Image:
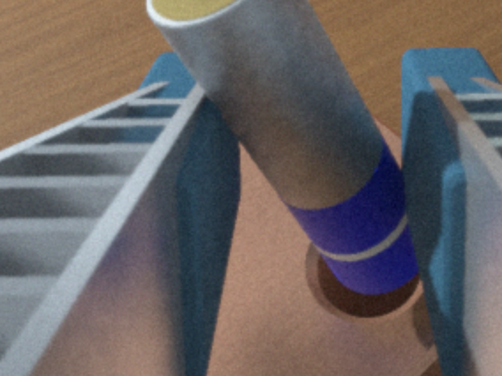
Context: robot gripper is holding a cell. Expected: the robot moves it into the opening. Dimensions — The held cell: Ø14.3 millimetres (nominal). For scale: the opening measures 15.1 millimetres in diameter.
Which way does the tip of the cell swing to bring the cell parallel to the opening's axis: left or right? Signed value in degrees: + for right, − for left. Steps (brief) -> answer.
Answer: Tip at (380, 244)
30 mm back along its center line: (291, 101)
If it were straight, that would be at (348, 99)
The difference has a component of 56.5 px left
At about 9.06 px/mm, that's 56.5 / 9.06 = 6.2 mm
Its rear end leans asin(6.2 / 30) = 12° that way, so its tip points right
Answer: -12
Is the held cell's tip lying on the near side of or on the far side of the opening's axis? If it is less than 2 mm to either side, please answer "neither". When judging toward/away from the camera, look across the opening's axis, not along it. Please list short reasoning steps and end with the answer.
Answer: Tip at (380, 244), opening at (367, 260)
Gap along the axis ≈ 7.7 mm
Pushed straight in, it lands at (387, 273)
Its miss has a component of 17.3 px to the near side
Scale that way ≈ 6.67 px/mm
Offset = 17.3 / 6.67 = 2.6 mm
Answer: near side
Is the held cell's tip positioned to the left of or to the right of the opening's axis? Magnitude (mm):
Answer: 2.3 mm right
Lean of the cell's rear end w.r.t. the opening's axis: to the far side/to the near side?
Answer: far side
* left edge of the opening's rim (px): (315, 273)
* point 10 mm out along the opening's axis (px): (358, 221)
